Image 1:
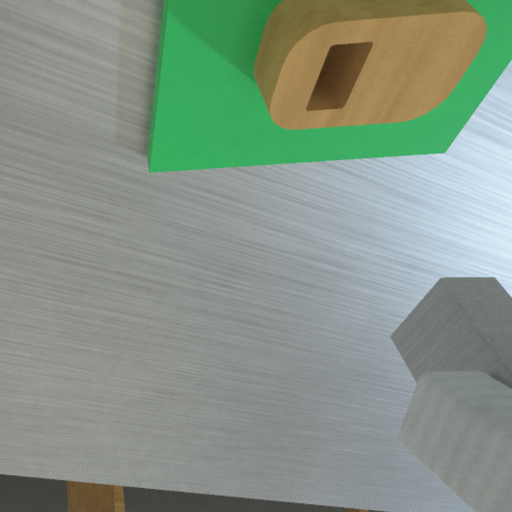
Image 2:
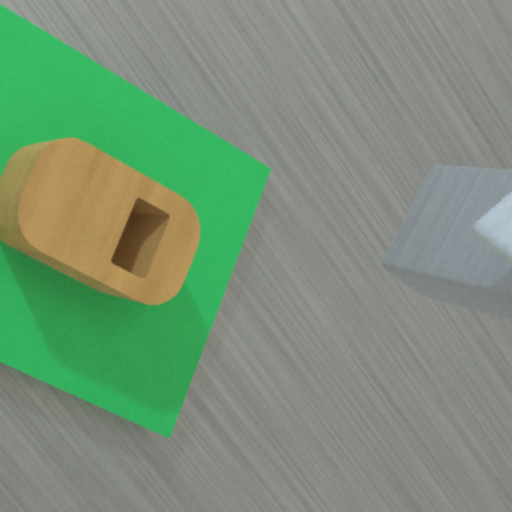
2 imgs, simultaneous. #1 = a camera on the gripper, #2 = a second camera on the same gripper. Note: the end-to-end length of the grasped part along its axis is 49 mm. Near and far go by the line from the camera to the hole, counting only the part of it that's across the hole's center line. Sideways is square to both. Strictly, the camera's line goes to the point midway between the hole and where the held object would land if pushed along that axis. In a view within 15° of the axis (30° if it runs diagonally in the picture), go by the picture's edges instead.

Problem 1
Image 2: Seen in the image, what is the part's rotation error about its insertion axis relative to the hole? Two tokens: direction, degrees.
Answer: clockwise 4

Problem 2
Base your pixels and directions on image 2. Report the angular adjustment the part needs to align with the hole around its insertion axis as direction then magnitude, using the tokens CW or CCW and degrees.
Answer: CCW 4

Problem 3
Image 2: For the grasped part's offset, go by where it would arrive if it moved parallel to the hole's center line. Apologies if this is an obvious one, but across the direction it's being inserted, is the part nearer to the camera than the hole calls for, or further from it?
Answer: further

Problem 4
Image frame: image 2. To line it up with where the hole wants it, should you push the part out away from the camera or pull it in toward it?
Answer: Pull in

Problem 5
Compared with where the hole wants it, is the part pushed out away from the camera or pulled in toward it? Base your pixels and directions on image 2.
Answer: Pushed out

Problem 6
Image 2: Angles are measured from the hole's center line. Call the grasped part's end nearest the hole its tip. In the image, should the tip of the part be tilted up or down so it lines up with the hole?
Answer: down

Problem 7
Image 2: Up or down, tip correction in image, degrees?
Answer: Down 6°

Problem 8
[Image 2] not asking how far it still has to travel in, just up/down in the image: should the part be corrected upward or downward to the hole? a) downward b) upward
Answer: a

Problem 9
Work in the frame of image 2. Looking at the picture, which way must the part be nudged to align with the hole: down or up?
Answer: Down

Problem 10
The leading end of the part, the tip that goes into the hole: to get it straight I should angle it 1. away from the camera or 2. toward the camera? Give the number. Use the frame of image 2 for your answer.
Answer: 2
